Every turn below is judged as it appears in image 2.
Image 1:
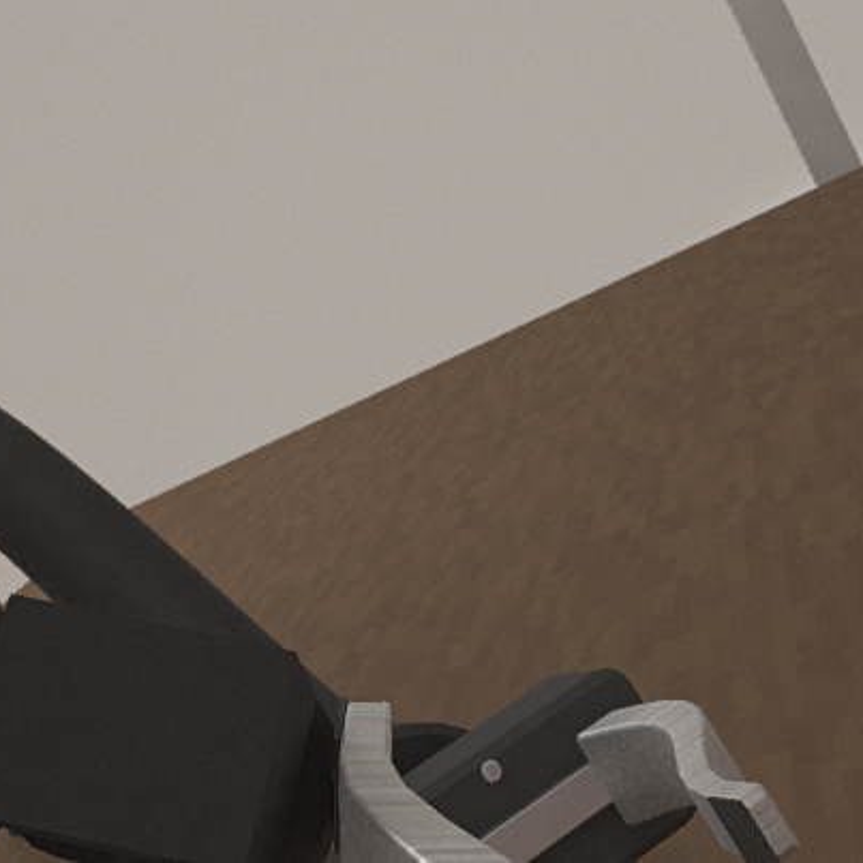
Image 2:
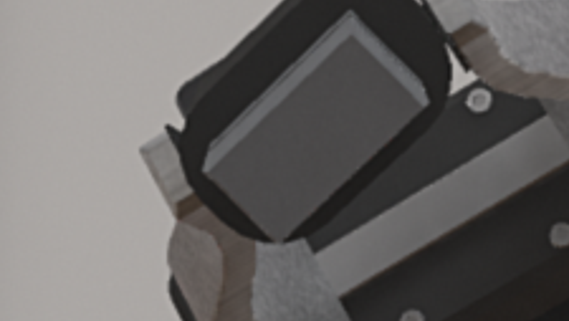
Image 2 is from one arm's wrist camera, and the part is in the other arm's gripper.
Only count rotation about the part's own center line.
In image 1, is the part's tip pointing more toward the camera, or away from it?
Away

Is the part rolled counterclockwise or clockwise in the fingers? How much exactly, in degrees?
12° counterclockwise
